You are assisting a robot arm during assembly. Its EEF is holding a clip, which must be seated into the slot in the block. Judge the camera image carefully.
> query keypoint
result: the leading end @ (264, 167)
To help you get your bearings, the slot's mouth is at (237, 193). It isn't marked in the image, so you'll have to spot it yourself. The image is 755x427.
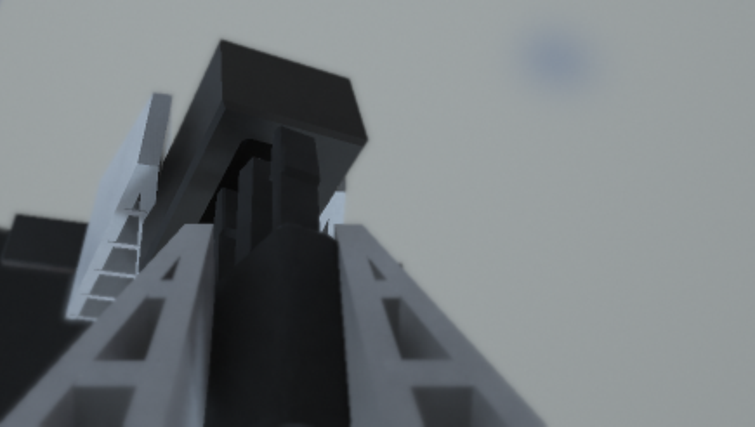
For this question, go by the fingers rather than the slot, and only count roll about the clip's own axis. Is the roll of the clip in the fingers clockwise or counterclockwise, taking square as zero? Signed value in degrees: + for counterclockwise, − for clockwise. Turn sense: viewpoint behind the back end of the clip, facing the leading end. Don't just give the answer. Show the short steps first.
Across its leading end, its midline runs from (246, 161) to (281, 173)
Square in the fingers, that would run from (243, 167) to (284, 167)
So it's rolled about 30° clockwise
So: -30

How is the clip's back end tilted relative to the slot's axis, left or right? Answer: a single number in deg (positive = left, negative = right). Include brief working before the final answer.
Leading end at (264, 167)
30 mm back along its center line: (260, 367)
If it were straight, that would be at (282, 344)
The difference has a component of 22.5 px left
At about 8.06 px/mm, that's 22.5 / 8.06 = 2.8 mm
Its back end leans asin(2.8 / 30) = 5° that way, so its leading end points right
So: 5

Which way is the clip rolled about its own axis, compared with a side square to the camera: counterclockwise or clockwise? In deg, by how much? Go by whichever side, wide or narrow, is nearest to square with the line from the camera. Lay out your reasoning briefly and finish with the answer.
Across its leading end, its midline runs from (246, 161) to (281, 173)
Square to the camera, that would run from (243, 167) to (284, 167)
So it's rolled about 29° clockwise
So: 29 degrees clockwise

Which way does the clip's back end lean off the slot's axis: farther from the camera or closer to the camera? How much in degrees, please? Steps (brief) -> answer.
Leading end at (264, 167)
30 mm back along its center line: (260, 367)
If it were straight, that would be at (282, 344)
The difference has a component of 24.9 px farther from the camera
At about 4.66 px/mm, that's 24.9 / 4.66 = 5.3 mm
Its back end leans asin(5.3 / 30) = 10° that way, so its leading end points closer to the camera
So: 10 degrees farther

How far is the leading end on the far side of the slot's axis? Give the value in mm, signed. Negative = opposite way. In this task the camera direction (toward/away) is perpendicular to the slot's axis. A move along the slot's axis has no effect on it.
-9.7

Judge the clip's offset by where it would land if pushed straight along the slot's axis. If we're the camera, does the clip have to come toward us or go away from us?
away from us

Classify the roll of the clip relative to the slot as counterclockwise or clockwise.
clockwise
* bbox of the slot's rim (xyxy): [192, 136, 286, 243]
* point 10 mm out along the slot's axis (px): (239, 240)
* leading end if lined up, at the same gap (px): (238, 212)
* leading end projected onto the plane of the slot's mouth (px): (262, 149)
